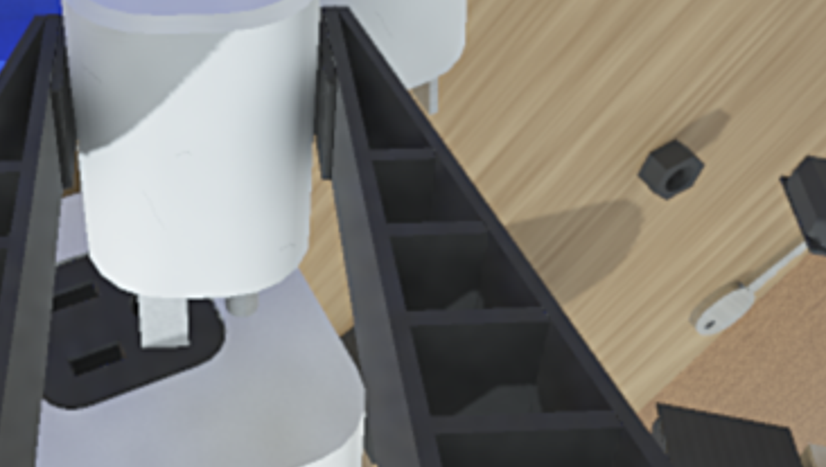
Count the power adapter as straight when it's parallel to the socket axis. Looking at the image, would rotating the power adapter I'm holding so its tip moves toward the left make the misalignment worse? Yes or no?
Yes
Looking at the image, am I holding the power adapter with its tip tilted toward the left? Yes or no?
Yes
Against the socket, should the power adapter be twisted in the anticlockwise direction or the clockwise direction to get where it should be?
anticlockwise
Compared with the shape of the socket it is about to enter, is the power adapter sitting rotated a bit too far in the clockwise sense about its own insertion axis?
Yes
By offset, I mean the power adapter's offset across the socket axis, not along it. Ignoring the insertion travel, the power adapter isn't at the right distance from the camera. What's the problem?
It's too close to the camera.
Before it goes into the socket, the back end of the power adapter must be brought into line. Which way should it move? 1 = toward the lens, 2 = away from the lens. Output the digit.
1
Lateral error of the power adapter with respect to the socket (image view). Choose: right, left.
Right
